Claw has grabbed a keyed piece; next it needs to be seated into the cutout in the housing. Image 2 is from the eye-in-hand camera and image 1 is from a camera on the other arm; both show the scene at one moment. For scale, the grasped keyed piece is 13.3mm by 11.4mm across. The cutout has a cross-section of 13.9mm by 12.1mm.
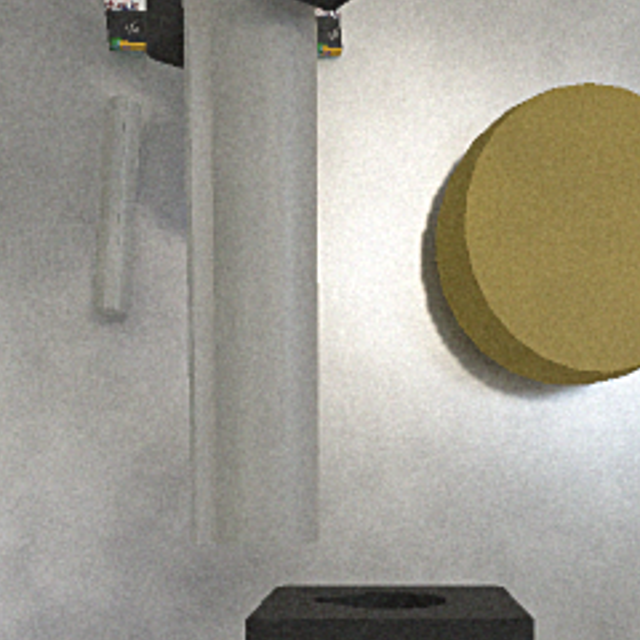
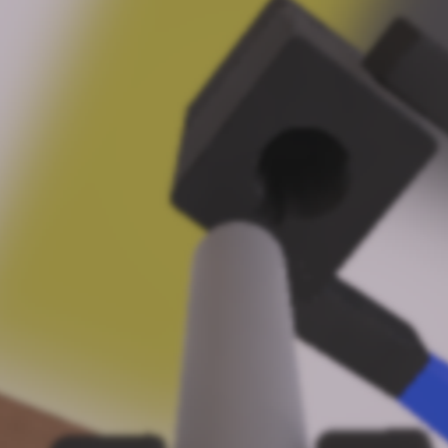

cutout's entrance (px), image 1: (389, 599)
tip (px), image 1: (265, 541)
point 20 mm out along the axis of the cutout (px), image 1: (389, 410)
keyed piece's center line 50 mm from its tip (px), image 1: (260, 54)
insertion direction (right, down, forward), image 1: [0.00, 1.00, 0.06]
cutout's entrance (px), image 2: (303, 173)
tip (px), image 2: (237, 266)
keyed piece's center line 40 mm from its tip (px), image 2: (240, 412)
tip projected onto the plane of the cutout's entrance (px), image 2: (237, 251)
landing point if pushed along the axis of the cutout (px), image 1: (265, 599)
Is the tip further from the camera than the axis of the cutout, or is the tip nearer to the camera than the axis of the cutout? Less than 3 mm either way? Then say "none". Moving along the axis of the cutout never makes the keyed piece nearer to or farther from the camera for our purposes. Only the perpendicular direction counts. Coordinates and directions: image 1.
none
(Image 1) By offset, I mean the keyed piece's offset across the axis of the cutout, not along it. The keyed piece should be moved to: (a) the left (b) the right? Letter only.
b
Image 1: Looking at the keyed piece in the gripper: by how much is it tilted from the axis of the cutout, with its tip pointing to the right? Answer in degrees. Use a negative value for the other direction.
0
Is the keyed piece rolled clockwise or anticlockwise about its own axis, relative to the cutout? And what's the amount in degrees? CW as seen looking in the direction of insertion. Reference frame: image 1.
anticlockwise, 24°
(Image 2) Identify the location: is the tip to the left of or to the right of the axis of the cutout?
left
